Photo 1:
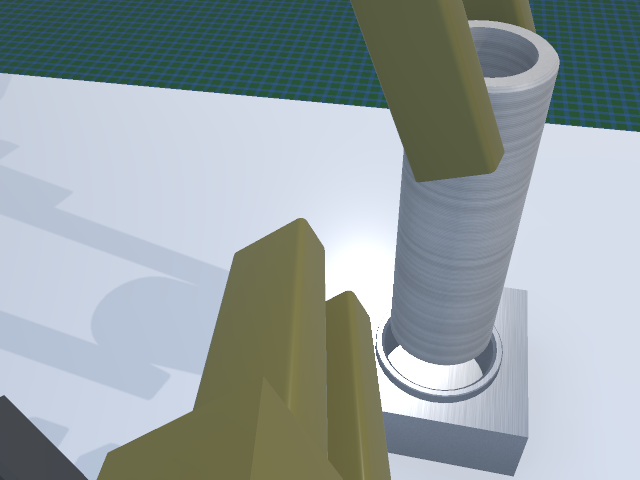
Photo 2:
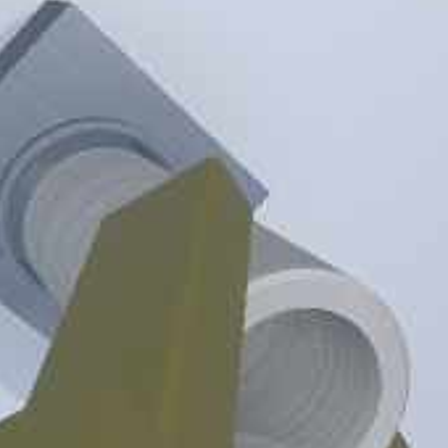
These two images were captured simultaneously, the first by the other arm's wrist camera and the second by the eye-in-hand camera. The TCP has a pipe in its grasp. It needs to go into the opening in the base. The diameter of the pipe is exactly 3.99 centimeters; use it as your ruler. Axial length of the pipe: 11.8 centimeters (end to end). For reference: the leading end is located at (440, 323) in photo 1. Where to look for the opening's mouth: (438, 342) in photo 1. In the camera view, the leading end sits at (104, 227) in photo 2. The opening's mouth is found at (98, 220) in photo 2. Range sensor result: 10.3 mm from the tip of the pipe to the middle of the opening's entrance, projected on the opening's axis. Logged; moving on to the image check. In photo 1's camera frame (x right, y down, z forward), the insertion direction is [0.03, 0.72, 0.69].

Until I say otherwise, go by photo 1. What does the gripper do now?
It's lined up and straight, so push it straight in.
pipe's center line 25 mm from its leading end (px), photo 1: (447, 281)
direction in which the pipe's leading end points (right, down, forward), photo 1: [0.03, 0.72, 0.69]
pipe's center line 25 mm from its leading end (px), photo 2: (131, 251)
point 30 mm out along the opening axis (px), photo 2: (129, 247)
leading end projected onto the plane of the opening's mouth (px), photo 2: (94, 218)
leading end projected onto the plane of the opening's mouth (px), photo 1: (437, 339)
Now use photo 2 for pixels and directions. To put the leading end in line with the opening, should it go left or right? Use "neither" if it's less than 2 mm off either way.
neither
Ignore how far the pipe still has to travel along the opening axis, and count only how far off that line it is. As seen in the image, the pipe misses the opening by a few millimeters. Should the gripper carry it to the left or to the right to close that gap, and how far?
To the right, 1.0 mm
